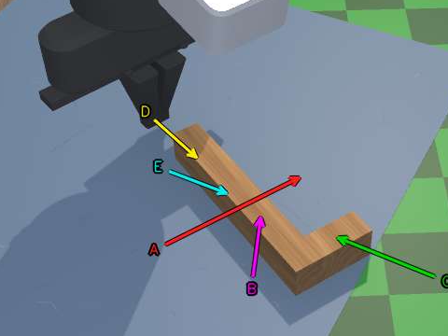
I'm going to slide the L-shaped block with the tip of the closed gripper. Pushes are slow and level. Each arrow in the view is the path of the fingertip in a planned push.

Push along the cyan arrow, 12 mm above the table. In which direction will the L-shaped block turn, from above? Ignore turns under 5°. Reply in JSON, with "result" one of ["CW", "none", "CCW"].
{"result": "CW"}
